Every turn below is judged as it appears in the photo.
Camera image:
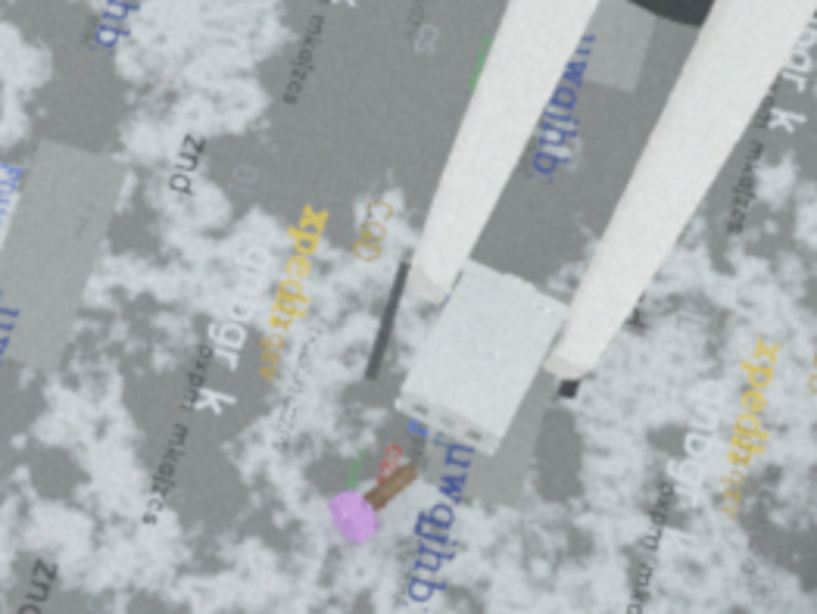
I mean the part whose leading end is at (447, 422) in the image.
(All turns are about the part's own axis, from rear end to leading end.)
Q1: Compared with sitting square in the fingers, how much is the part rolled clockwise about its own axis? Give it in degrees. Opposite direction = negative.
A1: -10
